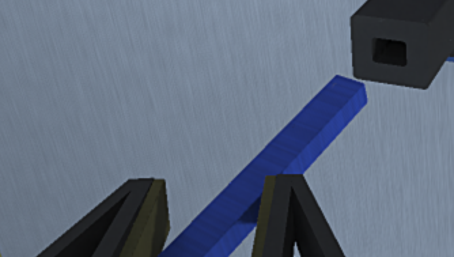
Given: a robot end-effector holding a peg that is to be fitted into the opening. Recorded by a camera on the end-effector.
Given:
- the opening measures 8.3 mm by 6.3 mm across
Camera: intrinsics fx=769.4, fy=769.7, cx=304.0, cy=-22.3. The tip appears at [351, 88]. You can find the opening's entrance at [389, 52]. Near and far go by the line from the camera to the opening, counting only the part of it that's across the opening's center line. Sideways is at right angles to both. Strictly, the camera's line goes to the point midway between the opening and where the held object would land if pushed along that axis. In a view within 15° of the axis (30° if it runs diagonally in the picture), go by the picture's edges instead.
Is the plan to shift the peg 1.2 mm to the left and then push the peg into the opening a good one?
No. That move goes the wrong way. Tilt the peg's rear end 3 deg to the right and 18 deg nearer to the camera, pivoting on its tip. Move the peg 1.2 mm to the right. Then push it straight in.

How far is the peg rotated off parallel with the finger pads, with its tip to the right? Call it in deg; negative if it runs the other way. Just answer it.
36

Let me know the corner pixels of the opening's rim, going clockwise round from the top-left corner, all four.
[371, 37], [406, 41], [406, 67], [372, 62]

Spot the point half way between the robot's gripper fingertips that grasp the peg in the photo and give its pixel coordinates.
[217, 201]

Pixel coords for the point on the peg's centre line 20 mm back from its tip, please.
[293, 150]

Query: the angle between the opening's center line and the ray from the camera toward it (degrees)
32

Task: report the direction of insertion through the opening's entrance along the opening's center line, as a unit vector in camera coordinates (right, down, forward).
[0.43, -0.33, 0.84]

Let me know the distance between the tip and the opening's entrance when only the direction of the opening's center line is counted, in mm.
19.2

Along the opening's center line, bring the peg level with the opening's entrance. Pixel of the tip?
[383, 50]
